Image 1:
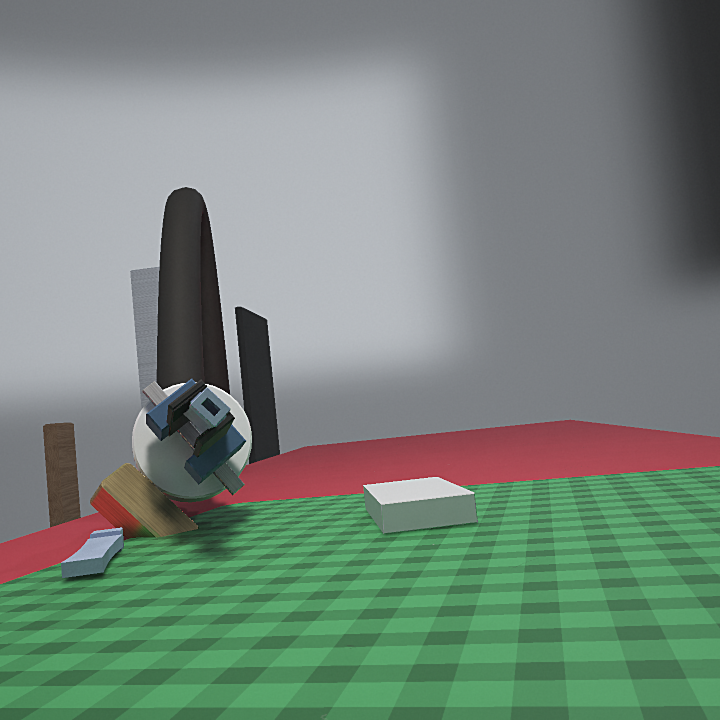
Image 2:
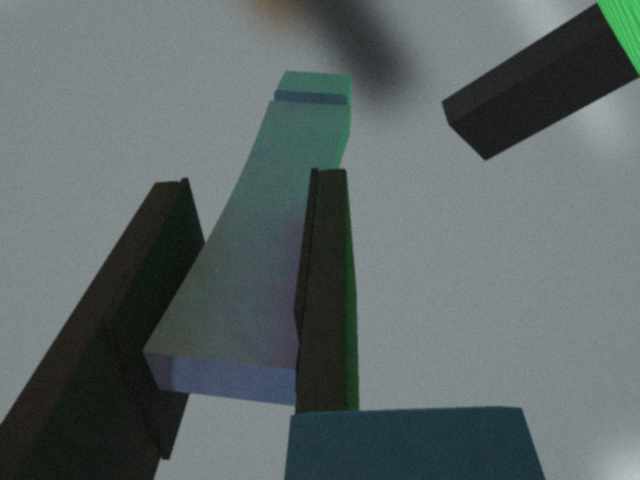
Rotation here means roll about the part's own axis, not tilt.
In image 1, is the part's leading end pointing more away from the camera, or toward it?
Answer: toward

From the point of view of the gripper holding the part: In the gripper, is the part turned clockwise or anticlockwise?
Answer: clockwise

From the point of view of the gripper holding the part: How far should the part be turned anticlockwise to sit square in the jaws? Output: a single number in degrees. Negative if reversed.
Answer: +7

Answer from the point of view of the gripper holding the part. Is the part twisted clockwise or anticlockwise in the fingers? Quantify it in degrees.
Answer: clockwise, 7°

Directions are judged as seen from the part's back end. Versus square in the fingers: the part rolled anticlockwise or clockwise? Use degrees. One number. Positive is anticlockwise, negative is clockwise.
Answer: -7
